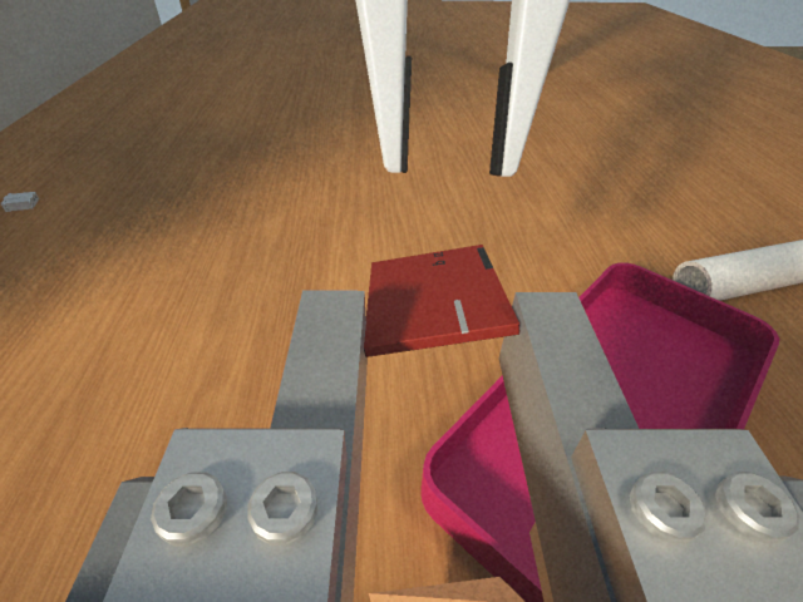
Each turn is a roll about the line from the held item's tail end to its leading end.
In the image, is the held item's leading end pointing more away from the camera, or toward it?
Away

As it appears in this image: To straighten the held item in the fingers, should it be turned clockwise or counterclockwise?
Clockwise
